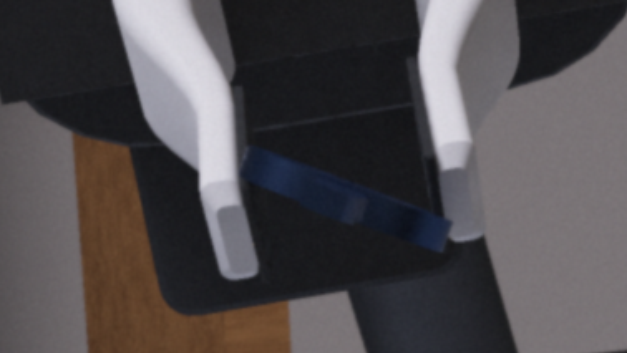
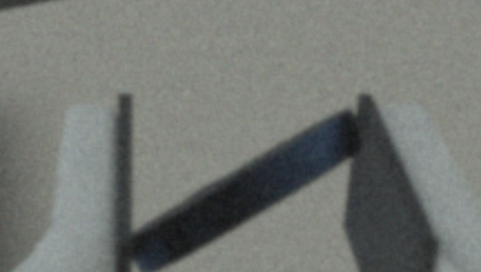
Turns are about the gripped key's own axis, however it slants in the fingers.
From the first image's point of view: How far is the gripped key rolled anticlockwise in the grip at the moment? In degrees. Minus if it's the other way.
-30
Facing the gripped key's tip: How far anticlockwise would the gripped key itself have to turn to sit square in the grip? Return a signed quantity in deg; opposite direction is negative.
30
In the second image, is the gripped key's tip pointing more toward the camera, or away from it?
Away
